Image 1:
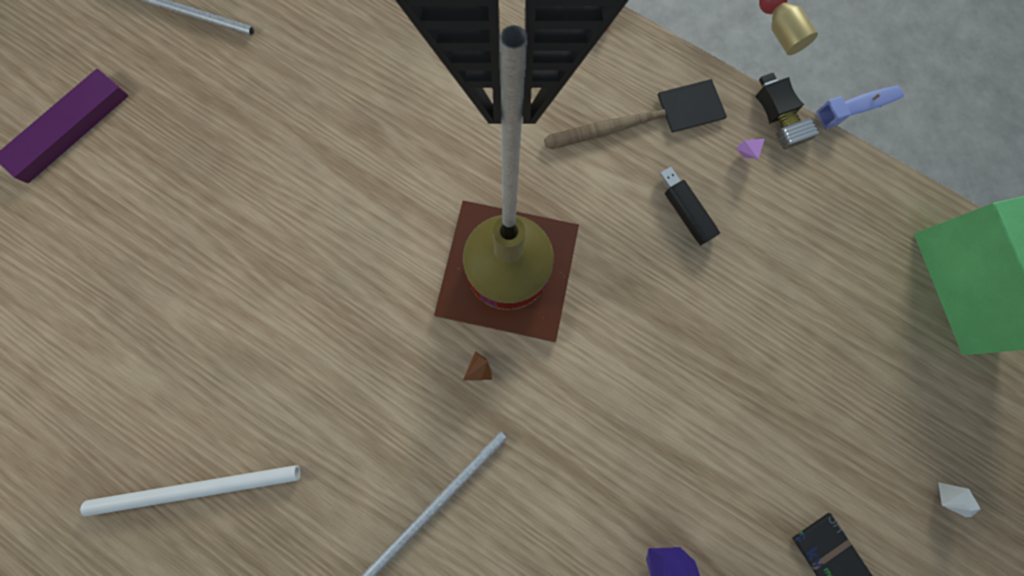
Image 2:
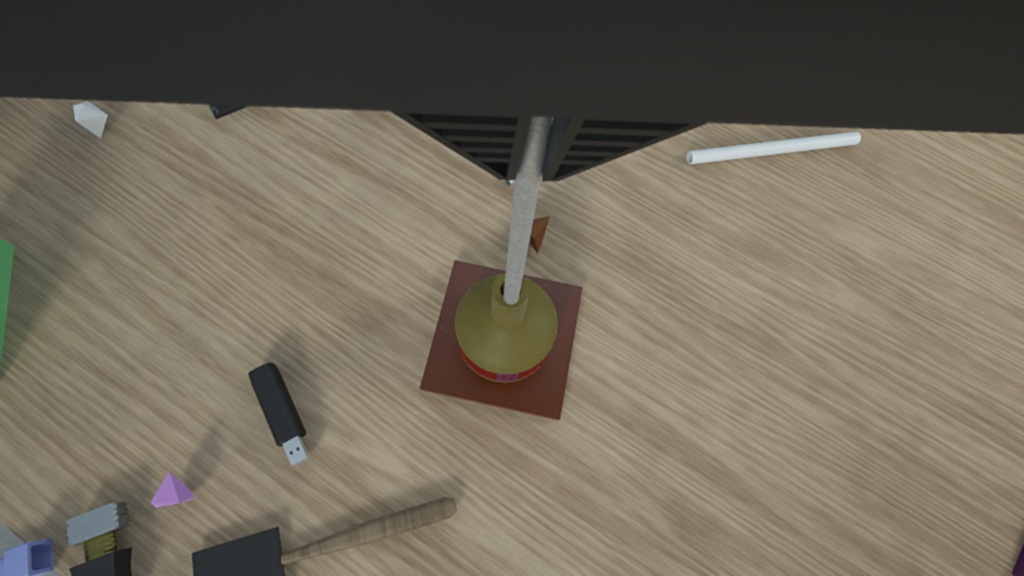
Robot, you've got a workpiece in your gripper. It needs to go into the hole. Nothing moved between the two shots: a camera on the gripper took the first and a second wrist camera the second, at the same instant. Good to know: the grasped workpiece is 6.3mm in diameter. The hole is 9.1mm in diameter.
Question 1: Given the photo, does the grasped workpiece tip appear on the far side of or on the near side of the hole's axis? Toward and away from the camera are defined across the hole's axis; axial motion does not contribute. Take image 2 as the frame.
near side

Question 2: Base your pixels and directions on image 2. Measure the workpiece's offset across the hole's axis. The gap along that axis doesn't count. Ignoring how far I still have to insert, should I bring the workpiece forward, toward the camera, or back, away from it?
I should bring it back.

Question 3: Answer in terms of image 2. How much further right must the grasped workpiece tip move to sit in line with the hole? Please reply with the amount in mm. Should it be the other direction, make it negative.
-0.6
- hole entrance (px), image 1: (509, 231)
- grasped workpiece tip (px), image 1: (509, 220)
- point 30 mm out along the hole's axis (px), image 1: (509, 208)
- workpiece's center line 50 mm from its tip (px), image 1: (510, 176)
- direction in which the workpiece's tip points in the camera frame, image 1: [-0.01, 0.20, 0.98]
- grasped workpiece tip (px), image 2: (511, 297)
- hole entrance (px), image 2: (510, 289)
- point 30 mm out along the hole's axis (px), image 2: (514, 261)
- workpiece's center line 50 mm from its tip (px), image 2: (518, 245)
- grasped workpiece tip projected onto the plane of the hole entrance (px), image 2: (510, 299)
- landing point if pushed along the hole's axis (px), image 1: (509, 222)
